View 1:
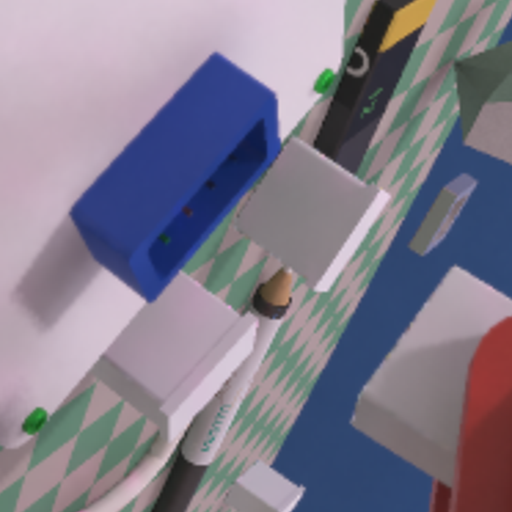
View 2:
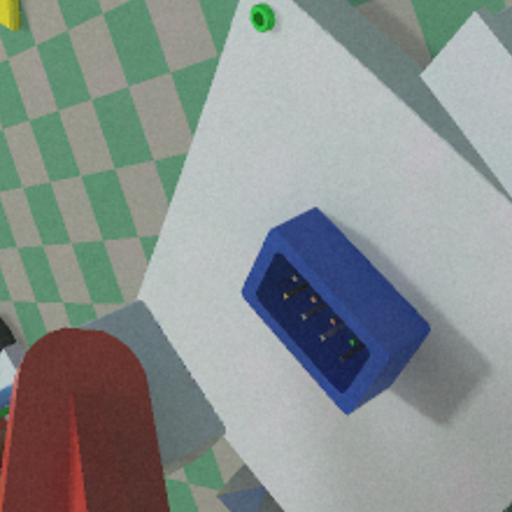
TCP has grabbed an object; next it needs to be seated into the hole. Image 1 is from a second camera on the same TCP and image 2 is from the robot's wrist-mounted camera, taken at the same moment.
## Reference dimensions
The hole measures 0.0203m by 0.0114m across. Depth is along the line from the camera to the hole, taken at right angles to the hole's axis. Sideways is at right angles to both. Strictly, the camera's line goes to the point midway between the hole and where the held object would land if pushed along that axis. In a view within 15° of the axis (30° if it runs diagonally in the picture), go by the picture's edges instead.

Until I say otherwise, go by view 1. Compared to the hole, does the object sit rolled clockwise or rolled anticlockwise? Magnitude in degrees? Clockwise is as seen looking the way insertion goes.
clockwise, 9.1°
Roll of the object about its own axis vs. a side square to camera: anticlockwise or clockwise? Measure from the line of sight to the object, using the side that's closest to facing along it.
clockwise
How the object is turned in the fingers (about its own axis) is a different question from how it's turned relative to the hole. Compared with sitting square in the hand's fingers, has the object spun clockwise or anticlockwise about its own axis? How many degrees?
0.0°
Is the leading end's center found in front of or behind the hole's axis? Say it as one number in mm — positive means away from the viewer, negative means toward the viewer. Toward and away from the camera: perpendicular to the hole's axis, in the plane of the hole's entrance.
6
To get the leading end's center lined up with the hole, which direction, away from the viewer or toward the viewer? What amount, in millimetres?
toward, 6 mm
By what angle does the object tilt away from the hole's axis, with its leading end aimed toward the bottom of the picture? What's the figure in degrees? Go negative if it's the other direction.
1.0
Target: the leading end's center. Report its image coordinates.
[402, 344]
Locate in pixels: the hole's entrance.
[210, 201]
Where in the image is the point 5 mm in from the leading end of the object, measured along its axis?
[439, 368]
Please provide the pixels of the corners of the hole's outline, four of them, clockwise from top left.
[263, 114], [268, 157], [160, 284], [146, 250]
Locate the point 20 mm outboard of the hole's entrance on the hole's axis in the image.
[355, 304]
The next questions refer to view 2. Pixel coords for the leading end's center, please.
[170, 379]
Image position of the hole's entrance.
[310, 323]
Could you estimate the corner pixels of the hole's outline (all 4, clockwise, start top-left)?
[277, 248], [372, 353], [342, 396], [254, 295]
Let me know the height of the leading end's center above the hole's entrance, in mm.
26 mm
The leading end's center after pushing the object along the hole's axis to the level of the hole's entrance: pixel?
[321, 297]
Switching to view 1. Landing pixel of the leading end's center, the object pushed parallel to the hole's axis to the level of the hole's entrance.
[218, 216]
